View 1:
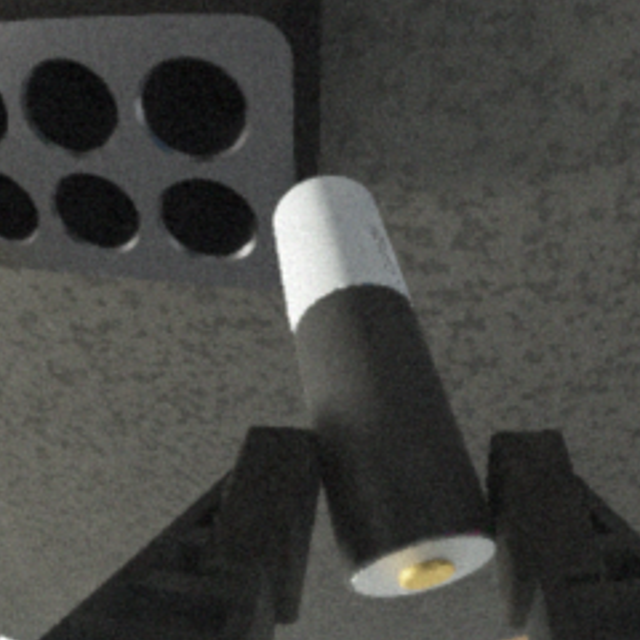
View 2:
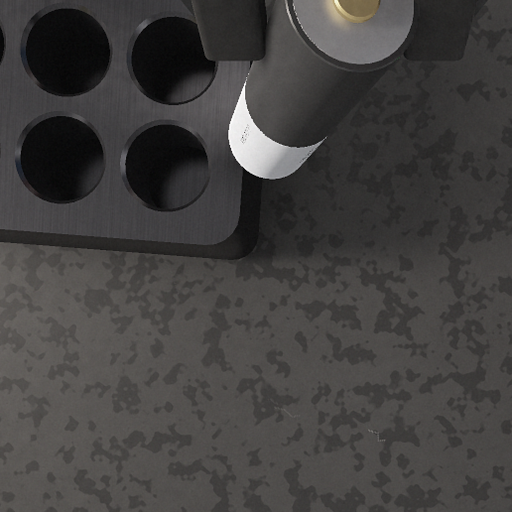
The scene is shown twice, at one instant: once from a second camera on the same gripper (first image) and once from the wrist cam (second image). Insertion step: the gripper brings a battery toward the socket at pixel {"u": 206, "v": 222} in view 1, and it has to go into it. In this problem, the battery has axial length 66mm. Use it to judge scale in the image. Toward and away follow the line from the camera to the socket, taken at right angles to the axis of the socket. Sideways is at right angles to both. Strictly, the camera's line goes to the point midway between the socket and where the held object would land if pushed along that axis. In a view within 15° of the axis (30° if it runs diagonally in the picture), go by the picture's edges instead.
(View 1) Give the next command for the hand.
Tilt the battery's back end 14° left and 6° to the far side, pivoting on its tip. Shift the battery 21.2 mm left and 13.4 mm to the far side. Then guide it straight in.
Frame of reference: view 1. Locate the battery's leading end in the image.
(325, 217)
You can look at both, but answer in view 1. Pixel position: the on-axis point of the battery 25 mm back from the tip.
(352, 318)
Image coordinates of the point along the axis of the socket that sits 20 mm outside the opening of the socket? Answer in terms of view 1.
(178, 295)
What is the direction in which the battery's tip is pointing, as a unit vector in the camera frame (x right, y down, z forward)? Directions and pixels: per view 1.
[-0.25, -0.64, 0.73]
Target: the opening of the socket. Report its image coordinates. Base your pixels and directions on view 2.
(165, 165)
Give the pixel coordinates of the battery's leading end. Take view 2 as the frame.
(269, 138)
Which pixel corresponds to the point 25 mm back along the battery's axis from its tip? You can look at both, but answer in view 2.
(291, 101)
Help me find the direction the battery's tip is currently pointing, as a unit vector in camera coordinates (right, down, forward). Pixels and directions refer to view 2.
[-0.27, -0.05, 0.96]
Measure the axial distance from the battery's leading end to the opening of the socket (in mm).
4.6 mm
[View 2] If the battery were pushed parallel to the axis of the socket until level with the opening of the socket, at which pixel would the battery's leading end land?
(271, 143)
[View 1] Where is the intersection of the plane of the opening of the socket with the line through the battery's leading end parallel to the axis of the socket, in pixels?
(328, 202)
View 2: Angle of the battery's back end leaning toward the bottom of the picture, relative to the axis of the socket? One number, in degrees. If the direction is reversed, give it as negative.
0
